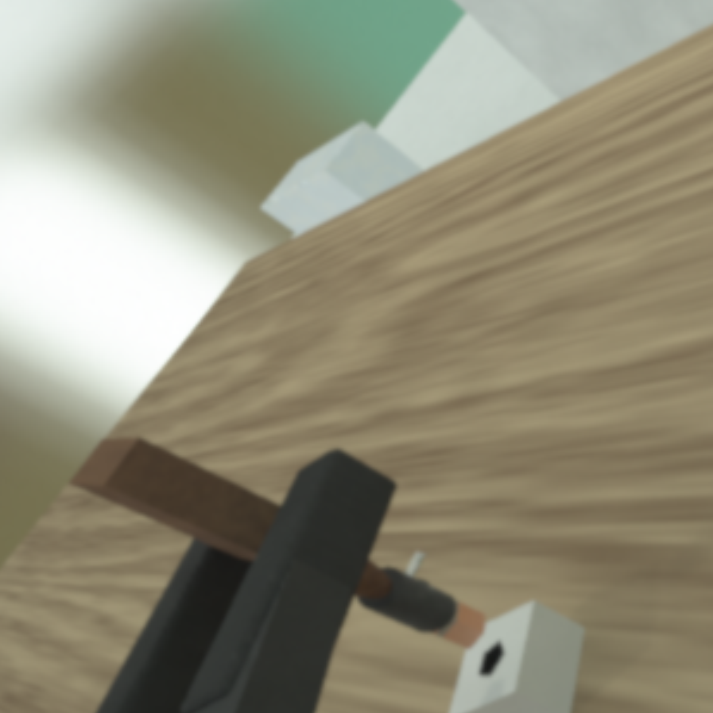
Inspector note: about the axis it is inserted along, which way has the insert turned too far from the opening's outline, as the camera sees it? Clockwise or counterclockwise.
clockwise

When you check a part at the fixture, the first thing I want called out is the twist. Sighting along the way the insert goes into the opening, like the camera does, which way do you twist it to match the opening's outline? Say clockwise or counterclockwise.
counterclockwise

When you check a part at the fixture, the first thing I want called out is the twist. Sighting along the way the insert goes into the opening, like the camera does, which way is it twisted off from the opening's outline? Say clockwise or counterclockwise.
clockwise

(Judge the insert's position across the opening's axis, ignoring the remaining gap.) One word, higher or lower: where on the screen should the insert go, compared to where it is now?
lower

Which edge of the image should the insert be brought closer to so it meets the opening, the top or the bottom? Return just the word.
bottom

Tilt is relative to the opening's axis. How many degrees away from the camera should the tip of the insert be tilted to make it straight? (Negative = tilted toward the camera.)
-2°

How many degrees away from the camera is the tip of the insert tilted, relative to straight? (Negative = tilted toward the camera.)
2°

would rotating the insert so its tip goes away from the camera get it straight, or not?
no

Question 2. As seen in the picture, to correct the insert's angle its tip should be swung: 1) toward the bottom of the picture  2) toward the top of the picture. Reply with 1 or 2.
1

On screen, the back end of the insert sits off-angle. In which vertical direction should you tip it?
Up

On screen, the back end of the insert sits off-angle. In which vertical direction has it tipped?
Down

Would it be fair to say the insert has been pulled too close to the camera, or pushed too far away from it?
pulled
